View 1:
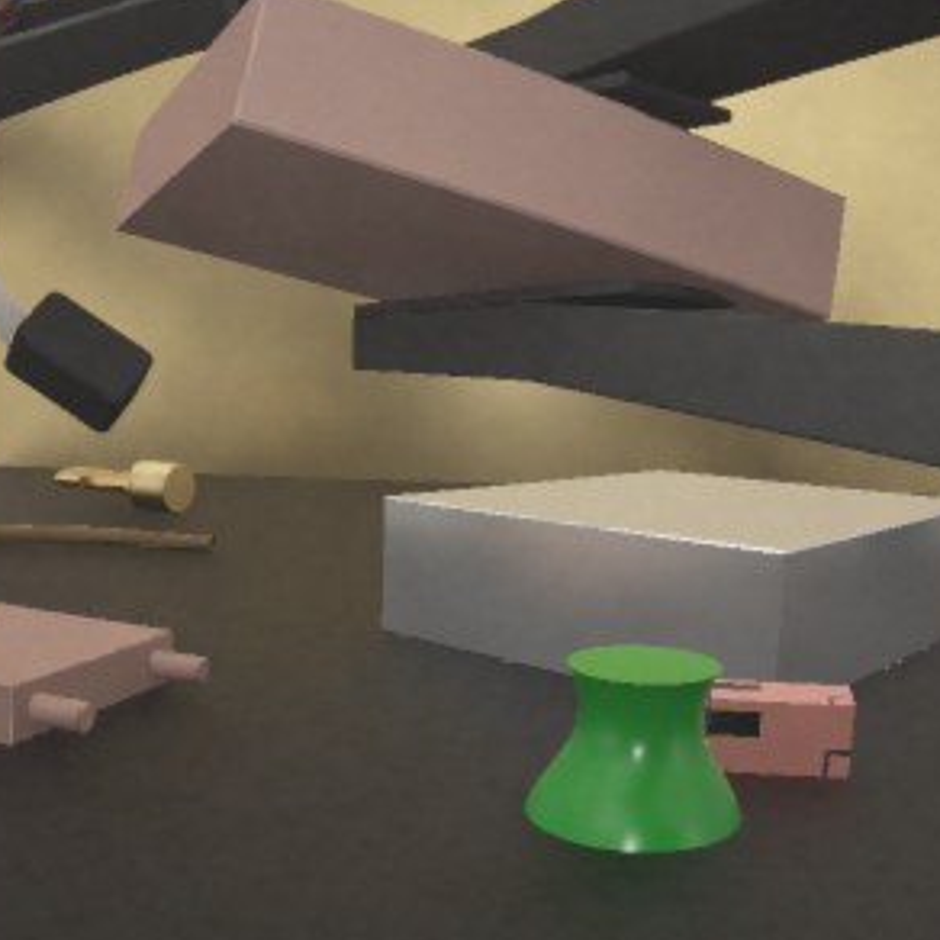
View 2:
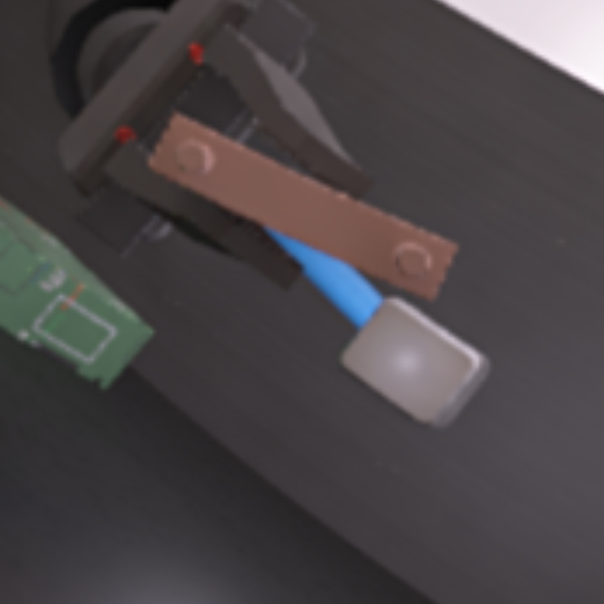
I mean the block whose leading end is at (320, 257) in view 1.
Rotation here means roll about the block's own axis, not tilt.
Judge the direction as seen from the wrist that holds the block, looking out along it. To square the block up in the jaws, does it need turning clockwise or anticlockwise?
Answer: anticlockwise

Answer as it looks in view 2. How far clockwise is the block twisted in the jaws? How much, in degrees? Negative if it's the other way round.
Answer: -13
